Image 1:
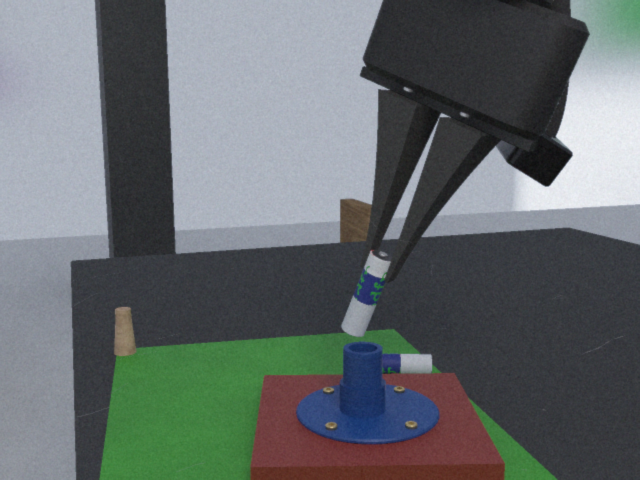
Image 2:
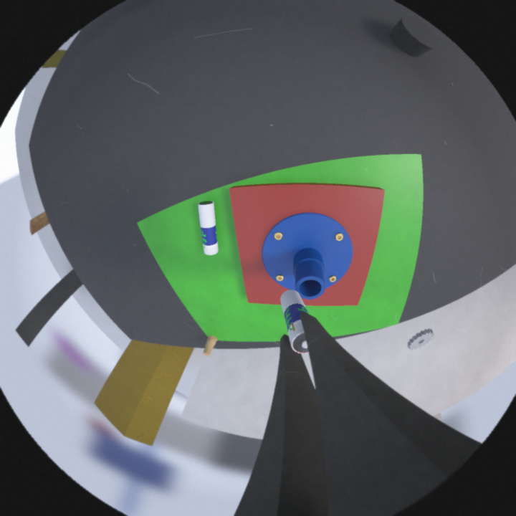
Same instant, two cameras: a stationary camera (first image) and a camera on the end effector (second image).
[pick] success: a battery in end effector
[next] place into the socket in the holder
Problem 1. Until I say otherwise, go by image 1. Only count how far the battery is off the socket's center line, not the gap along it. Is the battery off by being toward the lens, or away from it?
Away from the lens, 13.8 mm.
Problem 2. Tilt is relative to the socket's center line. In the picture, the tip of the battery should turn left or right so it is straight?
right
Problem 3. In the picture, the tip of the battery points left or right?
left
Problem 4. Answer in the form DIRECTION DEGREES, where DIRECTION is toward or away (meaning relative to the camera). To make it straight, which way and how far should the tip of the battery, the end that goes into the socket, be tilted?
toward 10.2
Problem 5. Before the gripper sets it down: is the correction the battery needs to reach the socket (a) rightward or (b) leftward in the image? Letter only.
a
